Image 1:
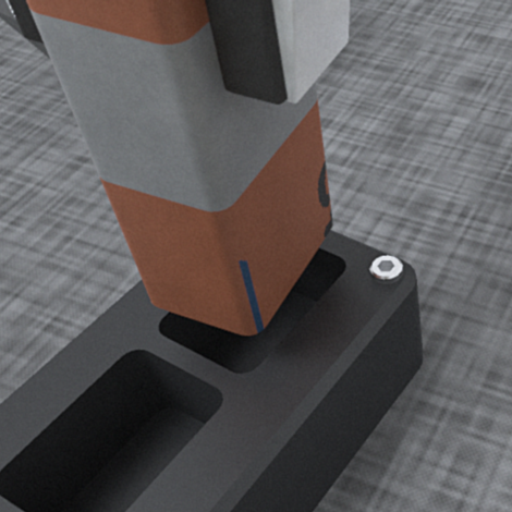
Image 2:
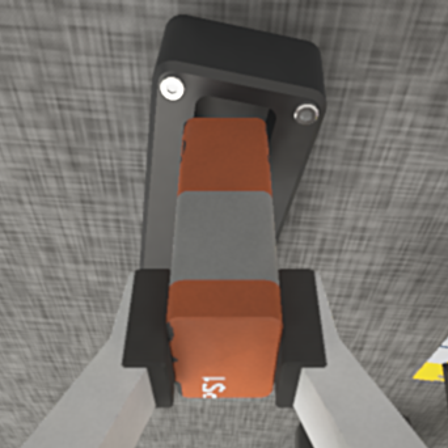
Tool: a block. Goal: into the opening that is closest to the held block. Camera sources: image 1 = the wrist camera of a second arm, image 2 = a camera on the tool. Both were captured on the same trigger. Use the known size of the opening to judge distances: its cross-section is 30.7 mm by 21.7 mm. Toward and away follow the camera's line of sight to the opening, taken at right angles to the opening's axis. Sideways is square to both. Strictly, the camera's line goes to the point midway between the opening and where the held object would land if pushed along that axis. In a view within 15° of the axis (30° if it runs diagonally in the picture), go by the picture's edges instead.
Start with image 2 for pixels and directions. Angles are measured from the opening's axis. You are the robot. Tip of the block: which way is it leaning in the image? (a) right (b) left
b
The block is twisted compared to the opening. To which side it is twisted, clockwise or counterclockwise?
Counterclockwise
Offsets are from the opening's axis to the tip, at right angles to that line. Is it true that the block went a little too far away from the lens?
No
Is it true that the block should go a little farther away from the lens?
Yes
